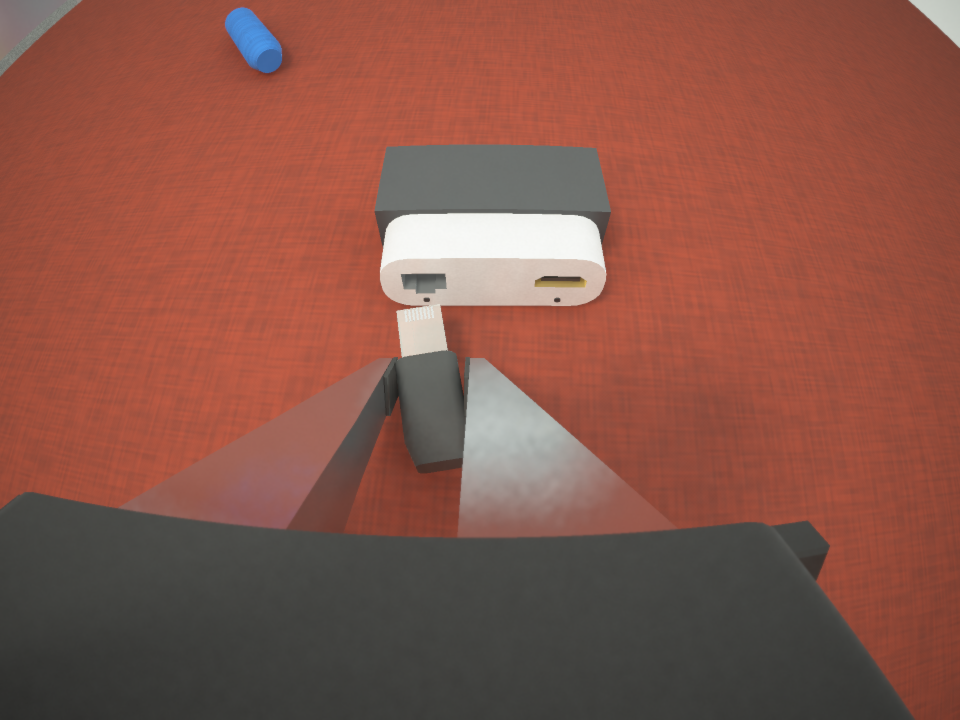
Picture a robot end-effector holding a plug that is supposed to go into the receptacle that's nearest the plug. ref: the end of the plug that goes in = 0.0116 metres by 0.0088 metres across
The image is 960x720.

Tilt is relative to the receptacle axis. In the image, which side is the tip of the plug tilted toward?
Left
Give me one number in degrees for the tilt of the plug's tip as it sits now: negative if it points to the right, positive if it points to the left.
+10°
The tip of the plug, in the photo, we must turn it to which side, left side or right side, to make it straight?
right
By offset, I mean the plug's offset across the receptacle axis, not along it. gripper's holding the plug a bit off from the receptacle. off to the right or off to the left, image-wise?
to the left
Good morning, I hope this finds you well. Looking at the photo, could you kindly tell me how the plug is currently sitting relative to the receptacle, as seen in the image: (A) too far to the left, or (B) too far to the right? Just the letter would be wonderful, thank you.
A
